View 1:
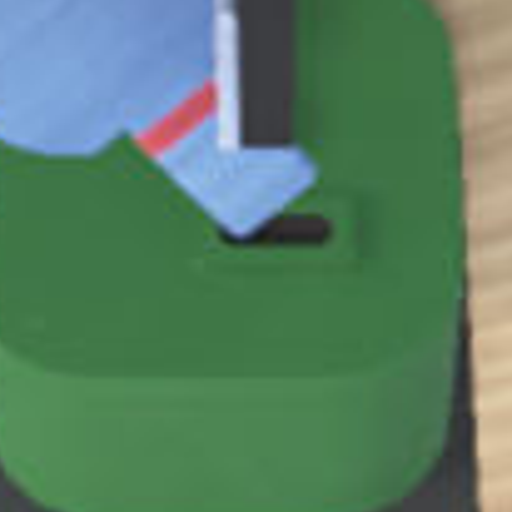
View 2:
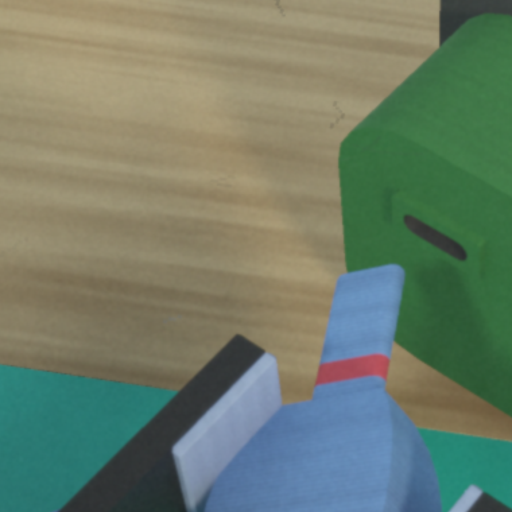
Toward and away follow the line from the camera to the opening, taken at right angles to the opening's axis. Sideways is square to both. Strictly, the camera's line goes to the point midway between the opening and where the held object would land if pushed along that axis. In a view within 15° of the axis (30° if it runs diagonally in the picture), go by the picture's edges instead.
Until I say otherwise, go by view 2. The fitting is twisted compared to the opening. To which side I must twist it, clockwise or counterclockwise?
Clockwise
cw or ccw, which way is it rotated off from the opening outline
ccw
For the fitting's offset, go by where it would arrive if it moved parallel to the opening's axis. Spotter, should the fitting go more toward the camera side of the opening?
No
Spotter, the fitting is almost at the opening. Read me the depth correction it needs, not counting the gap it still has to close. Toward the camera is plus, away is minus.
-5.6 mm
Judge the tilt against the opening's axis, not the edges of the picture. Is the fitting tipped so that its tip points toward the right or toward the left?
Its tip points toward the left.
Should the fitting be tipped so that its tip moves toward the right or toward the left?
Its tip should move toward the right.
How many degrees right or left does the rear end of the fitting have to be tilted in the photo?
26° left.
